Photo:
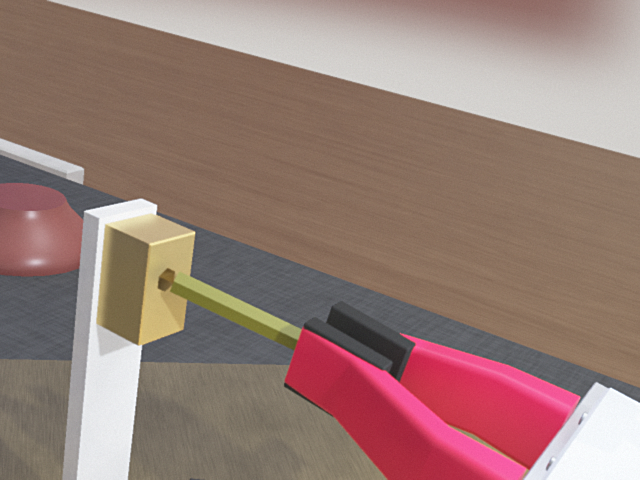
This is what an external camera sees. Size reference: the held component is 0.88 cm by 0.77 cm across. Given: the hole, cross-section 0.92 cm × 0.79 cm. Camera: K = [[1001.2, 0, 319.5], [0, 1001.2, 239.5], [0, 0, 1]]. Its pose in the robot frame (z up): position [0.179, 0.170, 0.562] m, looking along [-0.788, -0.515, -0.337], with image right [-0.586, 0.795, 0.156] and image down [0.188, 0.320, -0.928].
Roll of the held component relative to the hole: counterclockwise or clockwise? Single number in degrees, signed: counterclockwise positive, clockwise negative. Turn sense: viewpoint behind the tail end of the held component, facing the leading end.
1

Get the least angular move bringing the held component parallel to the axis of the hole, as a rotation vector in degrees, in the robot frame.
[17, 0, -29]

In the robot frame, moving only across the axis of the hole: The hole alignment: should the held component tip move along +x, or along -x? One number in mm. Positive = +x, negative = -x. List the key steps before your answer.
Move down in the image ≈ 0.8 mm, along [0.50, 0.00, -0.87]
Move farther from the camera ≈ 0.0 mm, along [-0.87, 0.00, -0.50]
x: 0.8 × 0.5 + 0.0 × -0.87 = 0.4 mm
=> 0.4

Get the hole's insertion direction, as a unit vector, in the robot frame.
[0.00, -1.00, 0.00]

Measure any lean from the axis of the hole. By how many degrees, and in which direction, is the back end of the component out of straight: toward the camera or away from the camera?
34°, away from the camera

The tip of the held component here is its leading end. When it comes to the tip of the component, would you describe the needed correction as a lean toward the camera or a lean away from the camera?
Away

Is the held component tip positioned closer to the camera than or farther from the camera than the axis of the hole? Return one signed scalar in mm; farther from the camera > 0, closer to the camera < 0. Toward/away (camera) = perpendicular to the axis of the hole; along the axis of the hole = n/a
0.0

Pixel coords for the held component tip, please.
(174, 281)

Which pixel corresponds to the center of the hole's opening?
(166, 279)

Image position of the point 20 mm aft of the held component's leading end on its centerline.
(227, 306)

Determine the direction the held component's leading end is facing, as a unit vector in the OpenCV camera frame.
[-0.90, -0.43, -0.05]

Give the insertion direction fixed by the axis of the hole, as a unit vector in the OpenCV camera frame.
[-0.80, -0.32, 0.51]

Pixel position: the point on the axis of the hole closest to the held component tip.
(173, 283)

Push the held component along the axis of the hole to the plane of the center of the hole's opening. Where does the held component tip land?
(167, 277)
